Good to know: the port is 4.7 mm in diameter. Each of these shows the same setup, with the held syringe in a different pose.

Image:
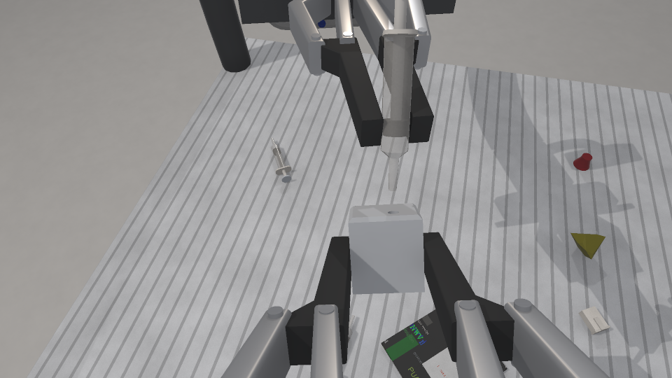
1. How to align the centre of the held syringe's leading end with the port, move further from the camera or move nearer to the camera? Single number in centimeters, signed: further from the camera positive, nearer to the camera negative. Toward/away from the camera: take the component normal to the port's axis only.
0.02
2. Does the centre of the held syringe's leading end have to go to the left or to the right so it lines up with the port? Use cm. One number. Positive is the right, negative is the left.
-0.01
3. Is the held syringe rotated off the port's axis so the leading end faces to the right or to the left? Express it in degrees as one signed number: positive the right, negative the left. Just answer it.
-4.7
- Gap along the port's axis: 0.96 cm

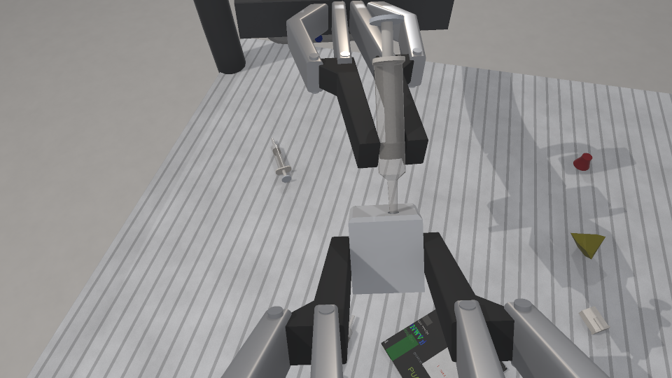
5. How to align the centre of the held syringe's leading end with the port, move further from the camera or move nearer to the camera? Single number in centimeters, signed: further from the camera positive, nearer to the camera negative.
-0.02
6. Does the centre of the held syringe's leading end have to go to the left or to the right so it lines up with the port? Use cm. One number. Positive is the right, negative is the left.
-0.01
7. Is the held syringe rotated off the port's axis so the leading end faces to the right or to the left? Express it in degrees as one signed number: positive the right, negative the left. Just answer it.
-0.3
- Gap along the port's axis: 0.02 cm

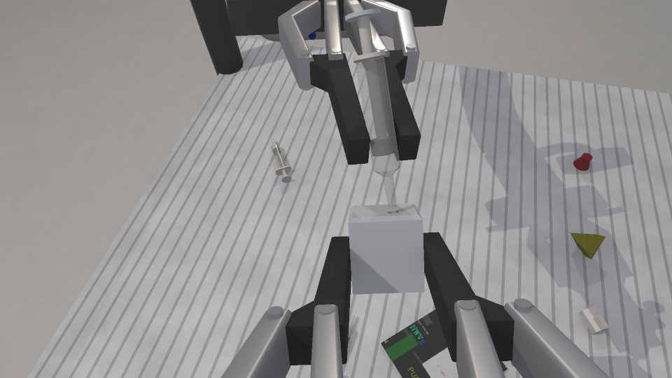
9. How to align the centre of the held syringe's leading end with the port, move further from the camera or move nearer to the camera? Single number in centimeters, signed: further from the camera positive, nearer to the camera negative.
0.01
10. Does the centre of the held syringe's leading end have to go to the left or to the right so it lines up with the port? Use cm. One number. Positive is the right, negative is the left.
0.01
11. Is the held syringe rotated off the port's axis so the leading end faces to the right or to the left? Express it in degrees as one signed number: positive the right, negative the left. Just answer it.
6.2
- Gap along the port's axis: 0.24 cm

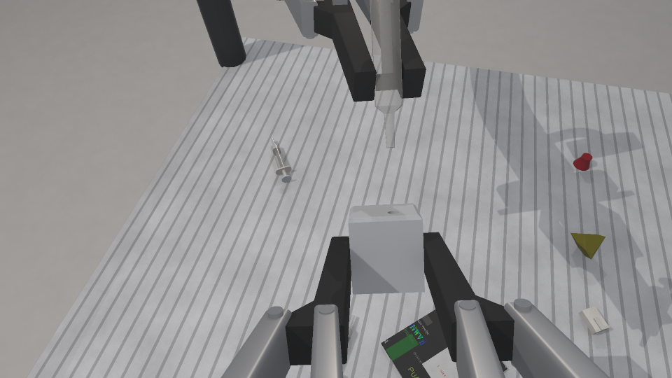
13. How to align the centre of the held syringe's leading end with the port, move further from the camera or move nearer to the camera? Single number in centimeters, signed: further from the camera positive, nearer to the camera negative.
0.00
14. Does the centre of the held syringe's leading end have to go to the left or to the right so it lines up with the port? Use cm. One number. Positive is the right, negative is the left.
0.00
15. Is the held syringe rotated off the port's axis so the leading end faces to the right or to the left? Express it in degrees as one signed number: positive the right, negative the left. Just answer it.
0.0
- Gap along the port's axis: 2.69 cm

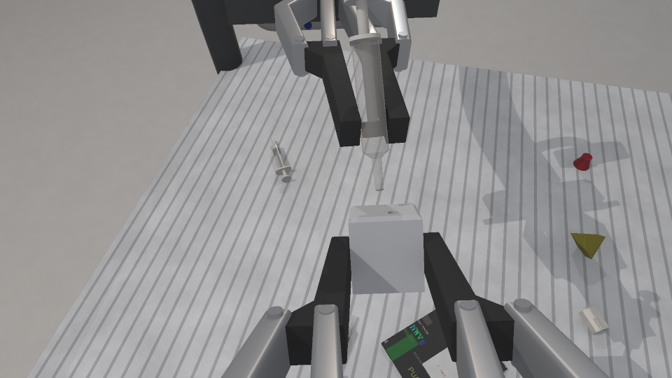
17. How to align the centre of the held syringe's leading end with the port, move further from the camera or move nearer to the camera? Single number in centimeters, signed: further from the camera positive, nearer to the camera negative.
-0.30
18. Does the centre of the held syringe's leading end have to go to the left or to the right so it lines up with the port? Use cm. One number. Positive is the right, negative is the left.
0.53
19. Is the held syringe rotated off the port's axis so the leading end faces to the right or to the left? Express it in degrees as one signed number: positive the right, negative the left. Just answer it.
2.8
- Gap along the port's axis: 0.91 cm
